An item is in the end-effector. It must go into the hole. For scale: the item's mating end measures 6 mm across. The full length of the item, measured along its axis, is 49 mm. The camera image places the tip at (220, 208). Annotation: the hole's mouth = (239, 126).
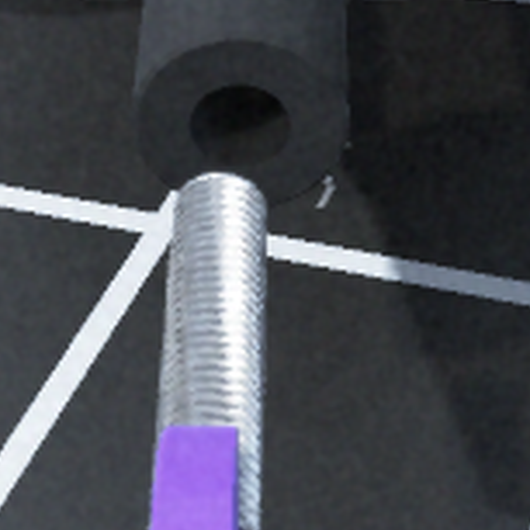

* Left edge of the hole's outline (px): (189, 124)
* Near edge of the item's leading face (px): (221, 171)
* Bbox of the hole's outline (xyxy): [189, 85, 290, 166]
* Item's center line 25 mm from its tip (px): (206, 497)
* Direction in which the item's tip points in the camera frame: [0.04, -0.58, 0.82]
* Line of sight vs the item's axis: 38°
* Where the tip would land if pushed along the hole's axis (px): (224, 116)
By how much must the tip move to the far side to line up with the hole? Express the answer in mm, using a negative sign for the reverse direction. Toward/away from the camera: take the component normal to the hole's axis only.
1
